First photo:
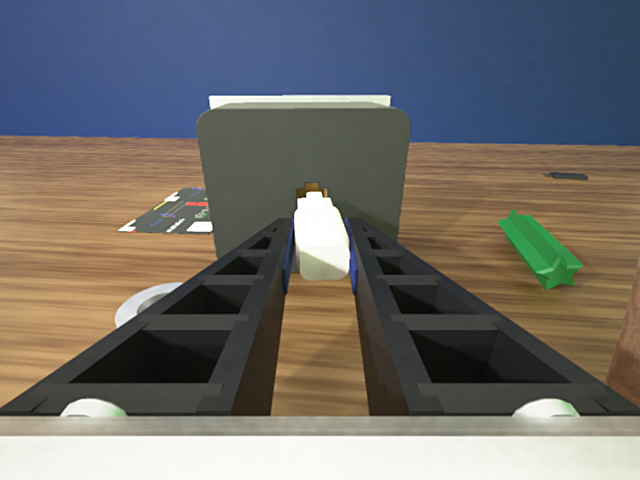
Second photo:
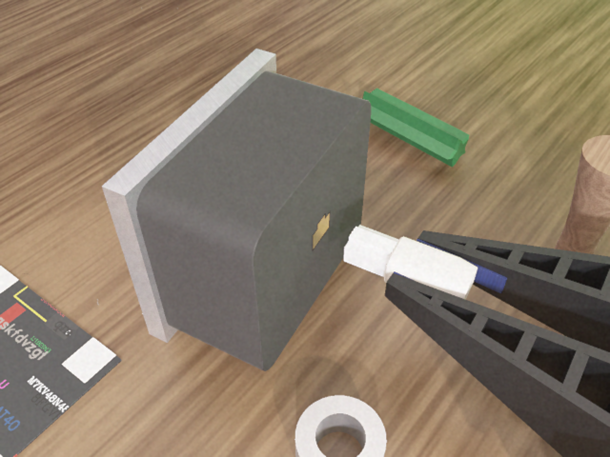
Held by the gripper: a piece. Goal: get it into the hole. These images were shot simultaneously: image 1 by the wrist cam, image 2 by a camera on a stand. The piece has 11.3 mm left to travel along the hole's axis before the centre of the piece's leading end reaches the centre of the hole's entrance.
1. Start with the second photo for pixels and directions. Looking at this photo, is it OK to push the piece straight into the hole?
Yes. It's lined up and straight, so push it straight in.
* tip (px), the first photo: (313,206)
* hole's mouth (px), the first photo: (312,197)
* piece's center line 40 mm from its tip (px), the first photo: (324,261)
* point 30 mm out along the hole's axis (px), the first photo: (317,227)
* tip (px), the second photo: (351,242)
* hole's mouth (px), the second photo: (321,231)
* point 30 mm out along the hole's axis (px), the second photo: (403,262)
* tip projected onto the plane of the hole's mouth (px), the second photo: (321,231)
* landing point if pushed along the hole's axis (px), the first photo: (312,196)
